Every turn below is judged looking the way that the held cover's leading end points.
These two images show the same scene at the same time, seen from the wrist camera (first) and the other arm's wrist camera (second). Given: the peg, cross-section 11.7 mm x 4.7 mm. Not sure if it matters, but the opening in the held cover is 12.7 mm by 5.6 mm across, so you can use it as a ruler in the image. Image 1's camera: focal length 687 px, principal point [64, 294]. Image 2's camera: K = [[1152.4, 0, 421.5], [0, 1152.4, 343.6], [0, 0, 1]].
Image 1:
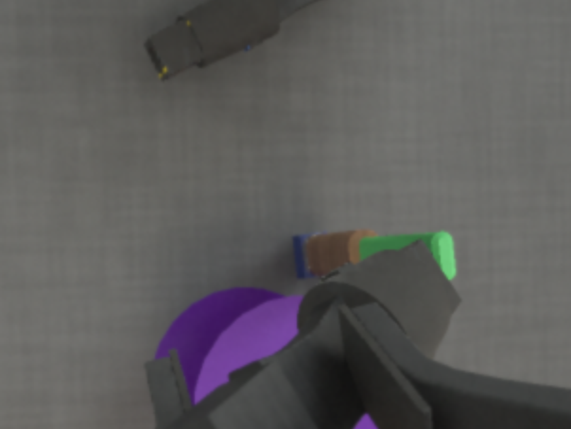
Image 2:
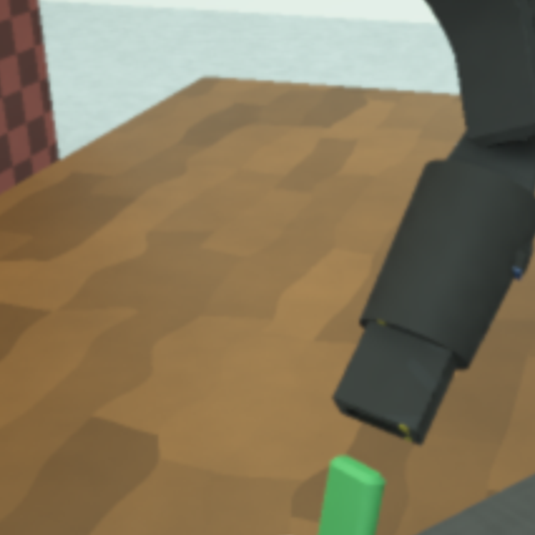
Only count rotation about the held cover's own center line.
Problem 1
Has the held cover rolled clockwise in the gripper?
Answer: no
